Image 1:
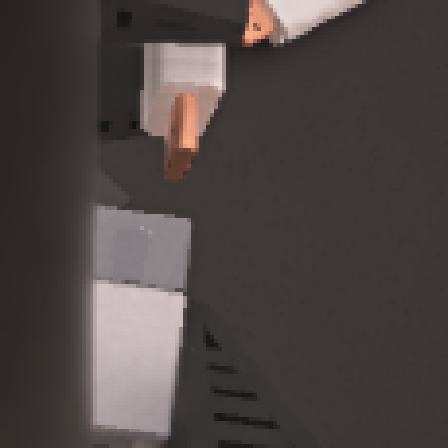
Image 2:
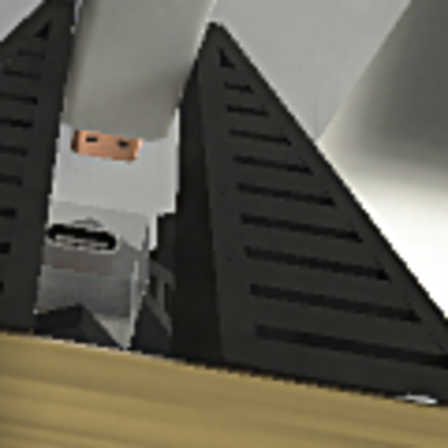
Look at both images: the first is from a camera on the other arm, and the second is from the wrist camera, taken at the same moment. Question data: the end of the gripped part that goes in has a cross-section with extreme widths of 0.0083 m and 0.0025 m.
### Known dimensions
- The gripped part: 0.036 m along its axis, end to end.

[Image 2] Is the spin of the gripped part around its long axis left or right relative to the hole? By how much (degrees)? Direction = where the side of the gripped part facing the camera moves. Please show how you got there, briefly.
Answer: Across its tip, its midline runs from (69, 146) to (136, 156)
Matched to the hole, that would run from (69, 145) to (136, 157)
So it's rolled about 2° right
Answer: Right, 2°
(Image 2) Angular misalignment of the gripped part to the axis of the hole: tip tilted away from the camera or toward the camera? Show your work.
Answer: If it were straight, the gripped part would be seen about 46° from end-on
It's seen about 42° from end-on
Its back end leans 46 - 42 = 4° toward the camera, so its tip points away from the camera
Answer: Away
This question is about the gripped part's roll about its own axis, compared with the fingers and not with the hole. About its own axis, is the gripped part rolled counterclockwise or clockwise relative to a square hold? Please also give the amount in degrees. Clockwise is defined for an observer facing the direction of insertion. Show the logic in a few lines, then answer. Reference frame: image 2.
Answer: Across its tip, its midline runs from (69, 146) to (136, 156)
Square in the fingers, that would run from (69, 145) to (136, 157)
So it's rolled about 2° counterclockwise
Answer: Counterclockwise, 2°
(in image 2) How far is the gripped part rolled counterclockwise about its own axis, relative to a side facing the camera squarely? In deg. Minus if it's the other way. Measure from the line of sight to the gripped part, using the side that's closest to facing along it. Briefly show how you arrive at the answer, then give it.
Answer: Across its tip, its midline runs from (69, 146) to (136, 156)
Square to the camera, that would run from (70, 142) to (135, 161)
So it's rolled about 9° counterclockwise
Answer: 9
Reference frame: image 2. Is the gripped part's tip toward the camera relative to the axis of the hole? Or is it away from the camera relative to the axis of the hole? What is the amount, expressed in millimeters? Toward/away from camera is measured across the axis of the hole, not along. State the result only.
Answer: Away, 4.5 mm
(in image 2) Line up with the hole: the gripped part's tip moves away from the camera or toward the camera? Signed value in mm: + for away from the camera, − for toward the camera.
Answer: -4.5
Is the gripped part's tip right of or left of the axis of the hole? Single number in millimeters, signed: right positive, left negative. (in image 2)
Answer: 0.3
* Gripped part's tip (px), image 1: (180, 165)
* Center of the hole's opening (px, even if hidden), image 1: (129, 247)
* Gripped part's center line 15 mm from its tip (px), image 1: (182, 52)
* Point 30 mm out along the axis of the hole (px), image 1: (156, 27)
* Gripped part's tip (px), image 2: (103, 151)
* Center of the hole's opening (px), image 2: (82, 237)
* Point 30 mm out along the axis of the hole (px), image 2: (122, 52)
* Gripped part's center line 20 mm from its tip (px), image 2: (137, 31)
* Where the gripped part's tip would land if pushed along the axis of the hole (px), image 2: (89, 211)
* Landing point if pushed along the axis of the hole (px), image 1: (171, 251)
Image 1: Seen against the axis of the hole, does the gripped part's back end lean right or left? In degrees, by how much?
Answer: Left, 4°
